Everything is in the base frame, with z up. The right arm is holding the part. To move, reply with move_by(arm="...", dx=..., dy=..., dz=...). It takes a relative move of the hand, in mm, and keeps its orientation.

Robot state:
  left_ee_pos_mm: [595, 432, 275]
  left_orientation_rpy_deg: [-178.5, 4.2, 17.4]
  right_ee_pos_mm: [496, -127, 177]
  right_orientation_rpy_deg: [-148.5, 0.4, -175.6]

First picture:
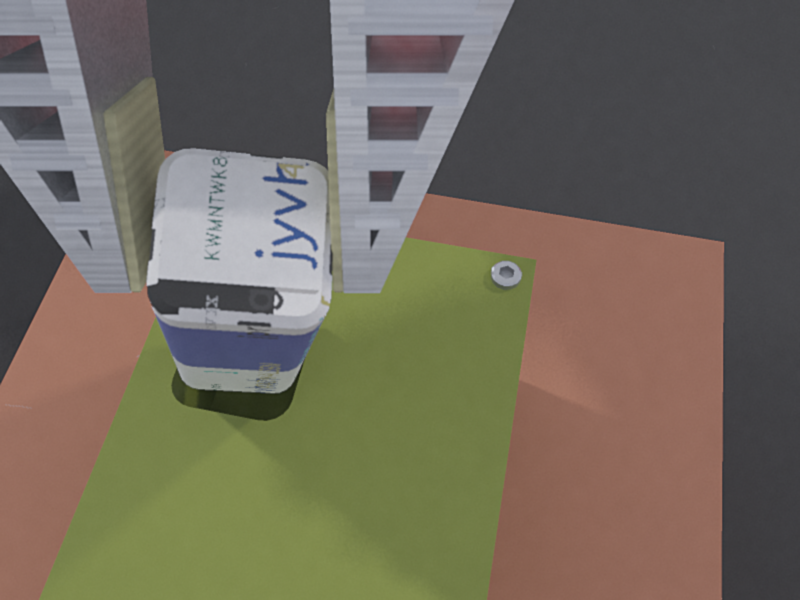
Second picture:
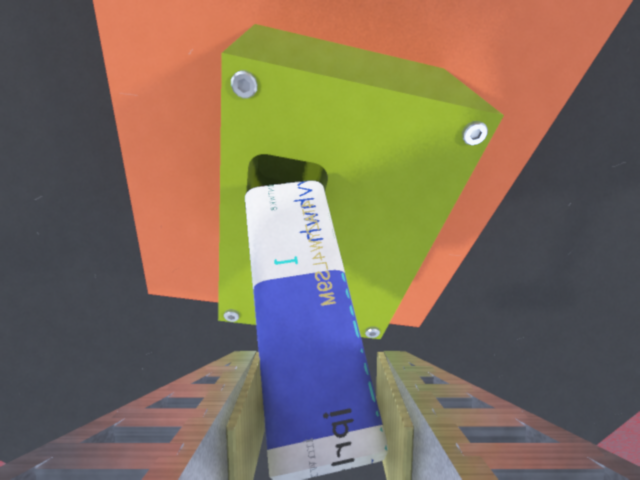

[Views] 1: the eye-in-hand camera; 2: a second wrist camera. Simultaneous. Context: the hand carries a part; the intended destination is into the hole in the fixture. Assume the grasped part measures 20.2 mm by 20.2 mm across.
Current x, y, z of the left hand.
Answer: [595, 432, 275]
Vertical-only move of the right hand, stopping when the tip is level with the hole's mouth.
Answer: move_by(arm="right", dx=0, dy=0, dz=-8)
